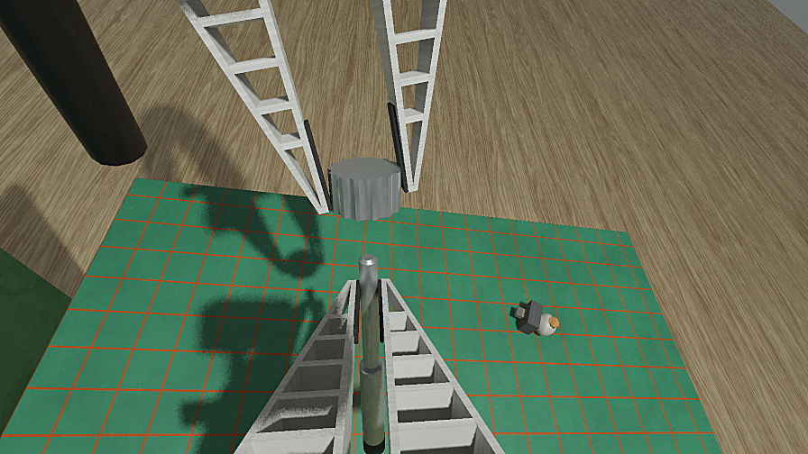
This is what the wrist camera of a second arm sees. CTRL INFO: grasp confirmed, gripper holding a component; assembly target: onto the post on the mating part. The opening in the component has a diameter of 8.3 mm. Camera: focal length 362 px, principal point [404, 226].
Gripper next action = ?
It's lined up and straight, so guide it straight on.
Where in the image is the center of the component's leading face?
[366, 205]
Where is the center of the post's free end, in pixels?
[367, 257]
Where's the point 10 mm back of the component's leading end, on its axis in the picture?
[365, 181]
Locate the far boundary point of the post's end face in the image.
[367, 253]
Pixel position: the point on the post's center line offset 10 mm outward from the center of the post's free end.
[367, 236]
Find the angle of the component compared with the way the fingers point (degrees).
10
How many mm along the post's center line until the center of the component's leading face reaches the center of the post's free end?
23.7 mm
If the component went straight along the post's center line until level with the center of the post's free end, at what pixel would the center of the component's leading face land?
[367, 256]
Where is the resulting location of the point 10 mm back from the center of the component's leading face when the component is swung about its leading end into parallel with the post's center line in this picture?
[365, 181]
